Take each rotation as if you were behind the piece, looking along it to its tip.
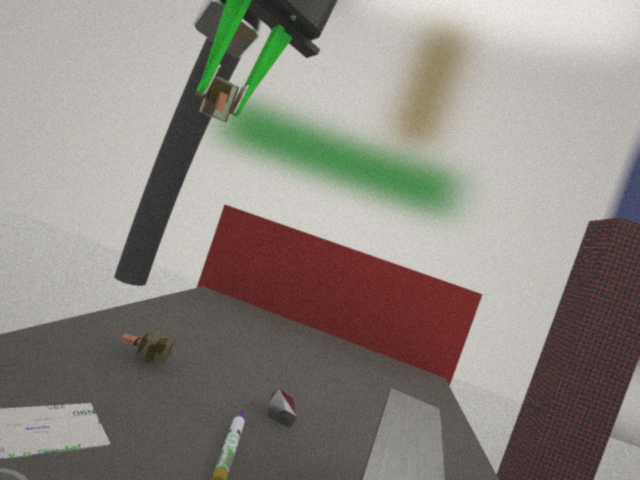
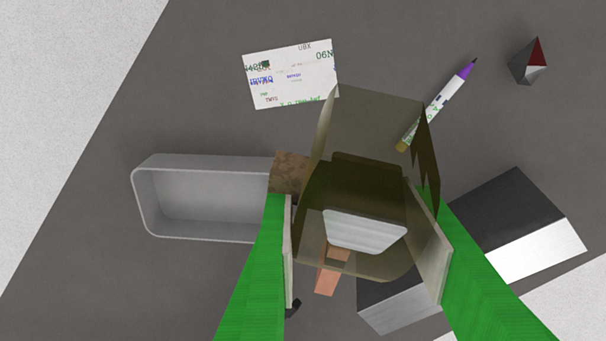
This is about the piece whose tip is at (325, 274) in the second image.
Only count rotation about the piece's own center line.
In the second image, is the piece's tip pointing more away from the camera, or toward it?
Away

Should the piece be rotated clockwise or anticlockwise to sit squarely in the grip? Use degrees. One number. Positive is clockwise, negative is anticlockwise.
-11
